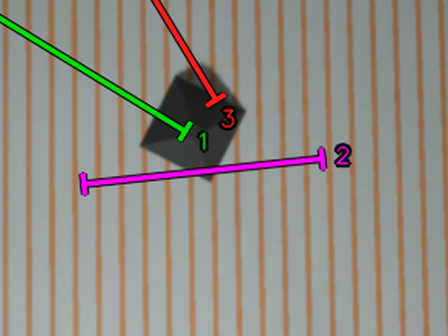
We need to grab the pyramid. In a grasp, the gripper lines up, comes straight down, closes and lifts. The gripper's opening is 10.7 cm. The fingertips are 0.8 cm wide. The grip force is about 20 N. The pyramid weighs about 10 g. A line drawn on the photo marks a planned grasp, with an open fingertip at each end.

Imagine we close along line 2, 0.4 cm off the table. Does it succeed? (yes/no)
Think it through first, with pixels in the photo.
Open fingertips: (84, 184) and (322, 158)
Way in: clear.
The fingers overlap it by 0.6 cm from their tips.
They meet a corner or a slope.
That's too steep for friction to hold.
Answer: no
